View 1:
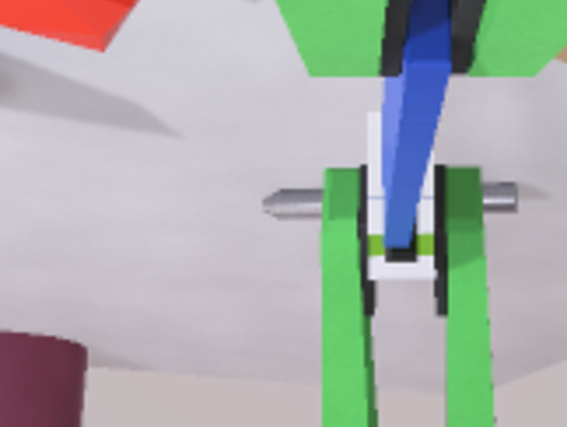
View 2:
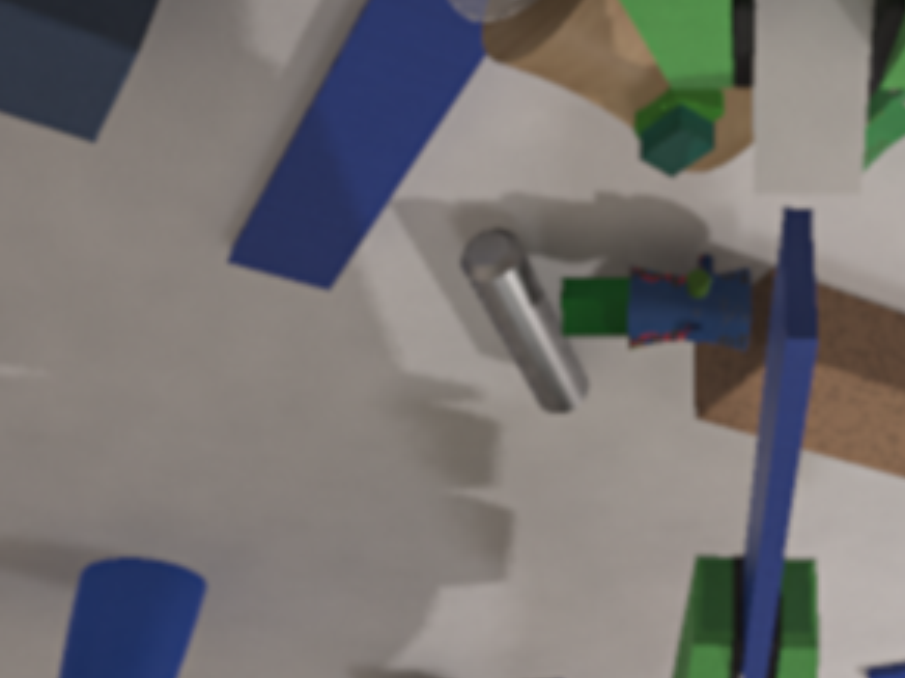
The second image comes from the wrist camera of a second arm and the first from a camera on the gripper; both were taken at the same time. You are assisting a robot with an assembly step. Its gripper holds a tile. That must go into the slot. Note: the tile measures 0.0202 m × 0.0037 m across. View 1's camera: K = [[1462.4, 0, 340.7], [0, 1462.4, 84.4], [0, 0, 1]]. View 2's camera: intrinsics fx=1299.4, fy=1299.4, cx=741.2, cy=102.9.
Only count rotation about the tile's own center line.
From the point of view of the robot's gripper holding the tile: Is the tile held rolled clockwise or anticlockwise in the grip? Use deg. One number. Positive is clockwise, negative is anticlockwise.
0
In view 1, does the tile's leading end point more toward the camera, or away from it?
Away
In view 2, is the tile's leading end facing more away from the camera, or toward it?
Toward
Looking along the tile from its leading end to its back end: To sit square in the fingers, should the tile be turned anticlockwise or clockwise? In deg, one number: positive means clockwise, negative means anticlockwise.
0
